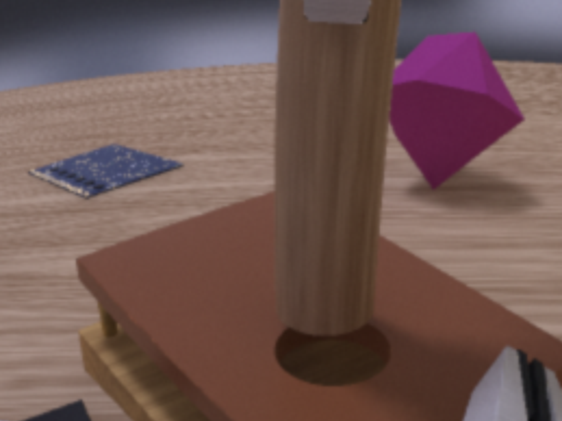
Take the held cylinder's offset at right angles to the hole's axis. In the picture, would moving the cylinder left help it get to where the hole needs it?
No

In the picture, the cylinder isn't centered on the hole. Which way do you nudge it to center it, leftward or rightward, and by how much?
Rightward, 2.2 mm

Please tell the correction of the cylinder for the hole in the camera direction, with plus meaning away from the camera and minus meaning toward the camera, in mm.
-8.9 mm
